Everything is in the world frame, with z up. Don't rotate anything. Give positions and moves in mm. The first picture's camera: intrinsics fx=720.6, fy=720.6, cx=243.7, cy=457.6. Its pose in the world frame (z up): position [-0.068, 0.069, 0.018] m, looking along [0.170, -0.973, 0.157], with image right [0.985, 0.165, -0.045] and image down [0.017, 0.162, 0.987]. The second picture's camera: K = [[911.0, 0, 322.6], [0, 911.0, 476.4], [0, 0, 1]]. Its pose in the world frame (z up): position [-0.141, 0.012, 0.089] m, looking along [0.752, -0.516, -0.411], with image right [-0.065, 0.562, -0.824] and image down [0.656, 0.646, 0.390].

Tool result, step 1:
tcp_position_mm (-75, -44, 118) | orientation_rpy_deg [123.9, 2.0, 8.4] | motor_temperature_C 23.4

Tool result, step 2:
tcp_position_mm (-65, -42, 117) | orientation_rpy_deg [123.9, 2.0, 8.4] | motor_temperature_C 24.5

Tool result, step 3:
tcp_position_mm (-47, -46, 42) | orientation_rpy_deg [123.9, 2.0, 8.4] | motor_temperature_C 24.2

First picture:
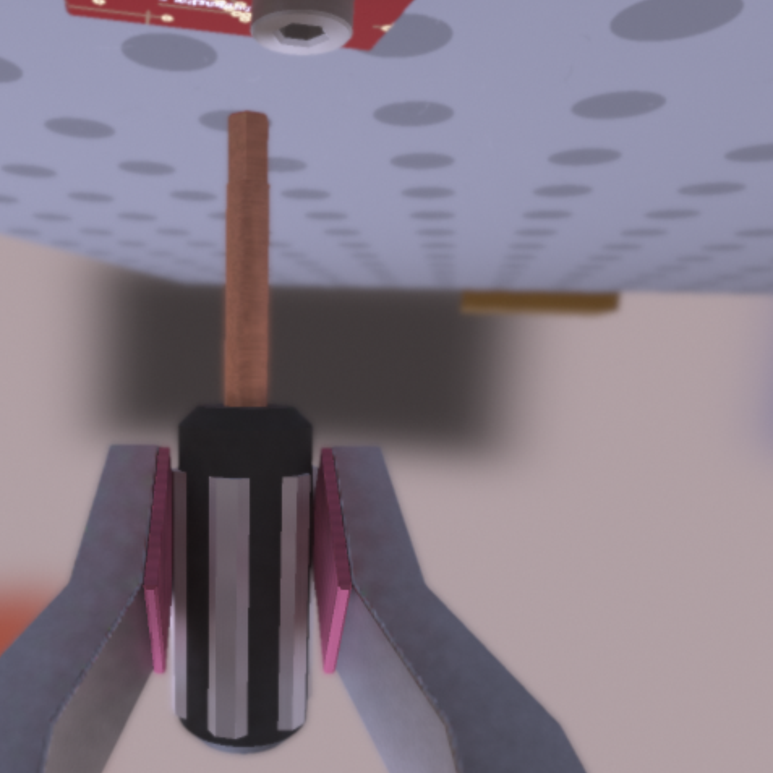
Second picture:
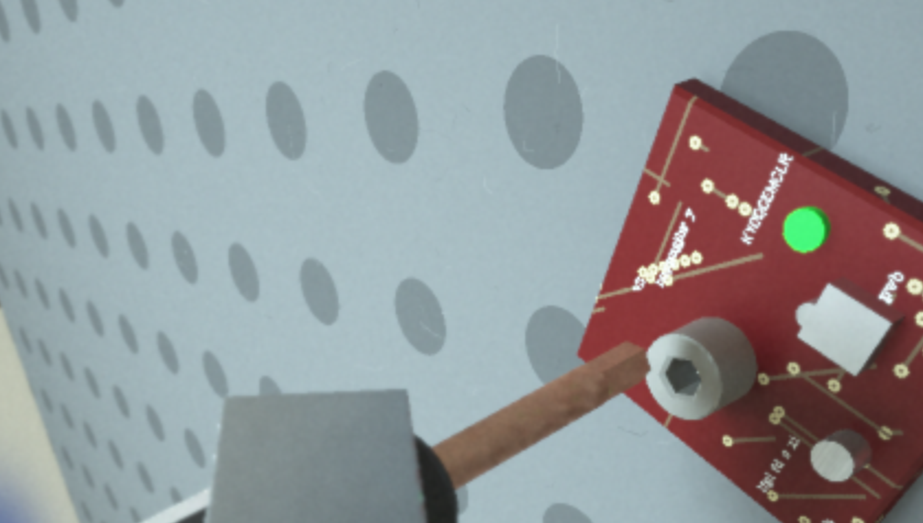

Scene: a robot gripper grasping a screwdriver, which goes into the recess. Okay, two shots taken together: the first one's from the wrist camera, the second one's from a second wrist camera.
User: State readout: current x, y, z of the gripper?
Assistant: (-47, -46, 42)
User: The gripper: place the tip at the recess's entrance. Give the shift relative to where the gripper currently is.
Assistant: (7, 3, -11)
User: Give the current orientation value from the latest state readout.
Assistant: [123.9, 2.0, 8.4]
